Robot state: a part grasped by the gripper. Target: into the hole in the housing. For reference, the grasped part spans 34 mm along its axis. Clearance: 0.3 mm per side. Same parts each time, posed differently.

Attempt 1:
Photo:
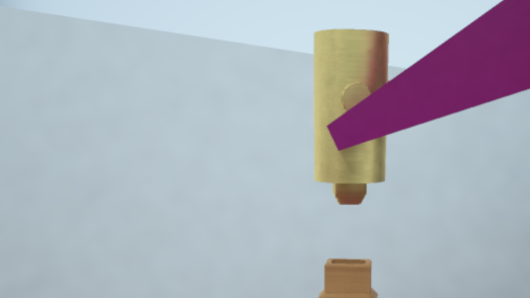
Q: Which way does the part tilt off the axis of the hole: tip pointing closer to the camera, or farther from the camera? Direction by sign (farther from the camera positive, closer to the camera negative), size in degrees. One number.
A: 4
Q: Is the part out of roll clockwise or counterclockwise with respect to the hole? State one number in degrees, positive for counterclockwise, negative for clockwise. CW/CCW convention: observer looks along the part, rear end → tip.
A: 12
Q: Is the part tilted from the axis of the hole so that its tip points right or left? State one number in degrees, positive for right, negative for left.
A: 0
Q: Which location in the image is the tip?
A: [349, 203]
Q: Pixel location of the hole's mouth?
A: [348, 261]
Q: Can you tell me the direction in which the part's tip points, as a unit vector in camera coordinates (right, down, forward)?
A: [-0.01, 0.97, 0.24]

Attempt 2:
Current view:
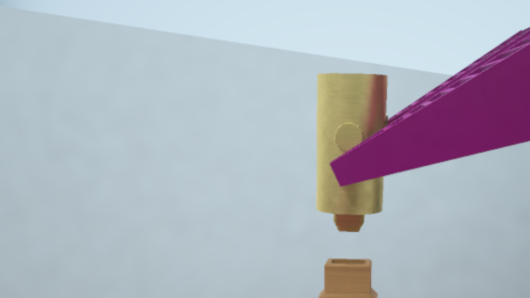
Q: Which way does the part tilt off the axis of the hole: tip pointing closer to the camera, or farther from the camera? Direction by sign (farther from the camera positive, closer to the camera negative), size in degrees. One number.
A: 6
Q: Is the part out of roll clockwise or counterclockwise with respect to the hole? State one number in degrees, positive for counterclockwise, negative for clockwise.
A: -1
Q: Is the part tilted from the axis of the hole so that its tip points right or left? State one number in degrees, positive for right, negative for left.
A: -1
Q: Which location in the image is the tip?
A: [348, 230]
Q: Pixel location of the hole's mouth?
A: [348, 261]
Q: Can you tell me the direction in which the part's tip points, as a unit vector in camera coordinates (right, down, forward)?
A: [-0.02, 0.96, 0.27]

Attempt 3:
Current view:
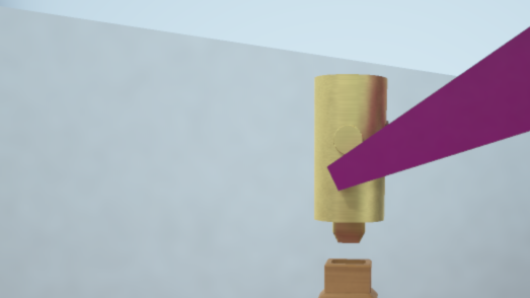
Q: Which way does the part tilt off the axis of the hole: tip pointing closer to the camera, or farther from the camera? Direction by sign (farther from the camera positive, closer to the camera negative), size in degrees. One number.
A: 0
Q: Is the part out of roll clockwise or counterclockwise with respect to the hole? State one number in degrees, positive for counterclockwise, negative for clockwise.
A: 0
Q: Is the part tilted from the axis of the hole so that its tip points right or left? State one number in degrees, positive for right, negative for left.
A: 0
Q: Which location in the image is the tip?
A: [348, 242]
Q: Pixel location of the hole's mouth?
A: [348, 261]
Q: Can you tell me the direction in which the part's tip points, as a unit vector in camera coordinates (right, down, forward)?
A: [-0.01, 0.98, 0.17]

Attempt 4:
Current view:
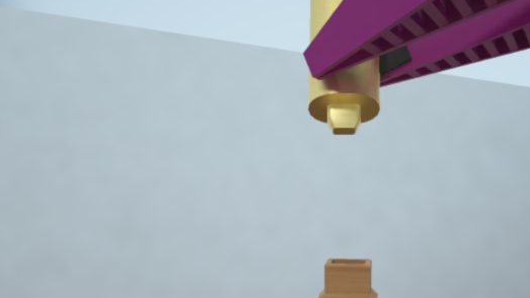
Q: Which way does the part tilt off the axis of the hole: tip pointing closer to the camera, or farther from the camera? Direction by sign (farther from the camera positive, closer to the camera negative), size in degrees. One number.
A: -24
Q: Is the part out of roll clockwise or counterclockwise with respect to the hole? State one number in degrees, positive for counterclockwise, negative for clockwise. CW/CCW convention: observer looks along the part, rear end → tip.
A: 3
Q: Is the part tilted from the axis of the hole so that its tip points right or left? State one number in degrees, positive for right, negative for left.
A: 1
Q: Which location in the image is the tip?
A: [344, 131]
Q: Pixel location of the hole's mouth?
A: [348, 261]
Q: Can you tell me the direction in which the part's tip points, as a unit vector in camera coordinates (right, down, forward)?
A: [0.00, 0.97, -0.25]

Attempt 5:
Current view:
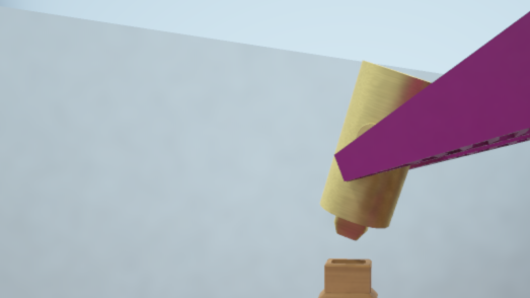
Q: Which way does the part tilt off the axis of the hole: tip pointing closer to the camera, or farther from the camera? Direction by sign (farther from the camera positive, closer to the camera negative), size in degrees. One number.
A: 11
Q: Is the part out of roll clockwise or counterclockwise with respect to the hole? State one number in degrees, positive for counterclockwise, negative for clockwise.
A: -11
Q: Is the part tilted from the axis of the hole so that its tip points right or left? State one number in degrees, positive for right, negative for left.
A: -16
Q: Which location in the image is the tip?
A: [347, 235]
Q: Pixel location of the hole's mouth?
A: [348, 261]
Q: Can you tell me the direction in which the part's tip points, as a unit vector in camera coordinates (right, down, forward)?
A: [-0.29, 0.89, 0.34]

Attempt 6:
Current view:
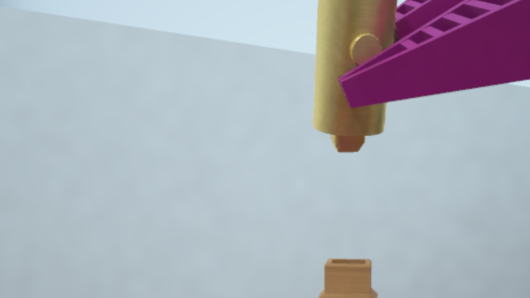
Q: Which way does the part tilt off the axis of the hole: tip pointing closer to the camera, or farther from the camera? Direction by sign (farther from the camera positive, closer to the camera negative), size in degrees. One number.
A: 18
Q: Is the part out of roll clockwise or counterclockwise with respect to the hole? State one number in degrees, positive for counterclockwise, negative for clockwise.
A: 21
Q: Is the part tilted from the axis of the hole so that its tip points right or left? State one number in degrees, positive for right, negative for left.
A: -3
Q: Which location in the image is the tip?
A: [346, 150]
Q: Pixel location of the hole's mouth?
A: [348, 261]
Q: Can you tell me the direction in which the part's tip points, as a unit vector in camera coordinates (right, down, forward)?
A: [-0.07, 0.88, 0.48]

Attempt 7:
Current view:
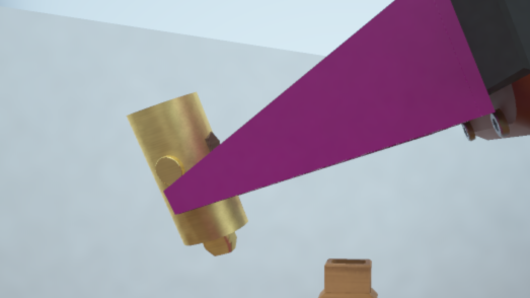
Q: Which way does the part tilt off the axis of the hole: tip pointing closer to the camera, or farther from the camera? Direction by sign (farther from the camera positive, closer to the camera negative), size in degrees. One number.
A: 8
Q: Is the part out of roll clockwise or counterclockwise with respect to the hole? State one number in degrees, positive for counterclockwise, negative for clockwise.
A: -11
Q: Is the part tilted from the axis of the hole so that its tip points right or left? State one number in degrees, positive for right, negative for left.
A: 20
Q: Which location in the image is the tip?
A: [225, 252]
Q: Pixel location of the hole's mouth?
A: [348, 261]
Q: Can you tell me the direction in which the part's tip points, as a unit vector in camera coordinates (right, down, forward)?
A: [0.31, 0.90, 0.32]
